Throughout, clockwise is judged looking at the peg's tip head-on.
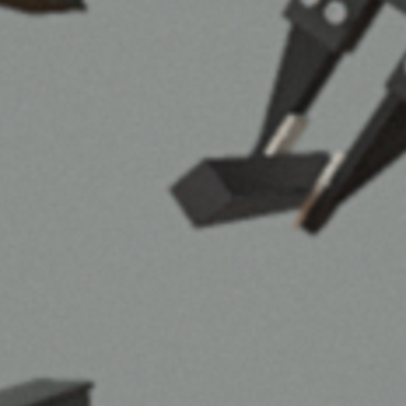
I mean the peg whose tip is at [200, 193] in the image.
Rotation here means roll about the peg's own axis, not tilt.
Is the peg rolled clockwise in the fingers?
yes
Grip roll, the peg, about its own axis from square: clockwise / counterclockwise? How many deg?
18 degrees clockwise
